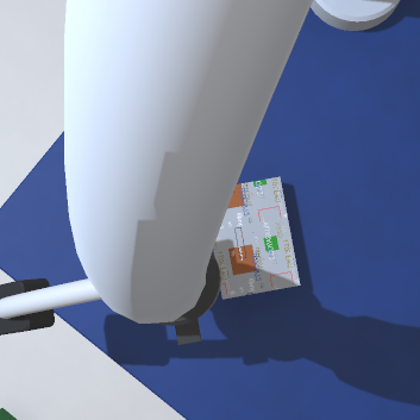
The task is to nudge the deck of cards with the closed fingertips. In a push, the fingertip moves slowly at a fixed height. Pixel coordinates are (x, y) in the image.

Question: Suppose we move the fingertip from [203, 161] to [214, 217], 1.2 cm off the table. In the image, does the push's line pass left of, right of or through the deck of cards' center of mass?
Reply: Left of it

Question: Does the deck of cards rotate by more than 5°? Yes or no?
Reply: Yes
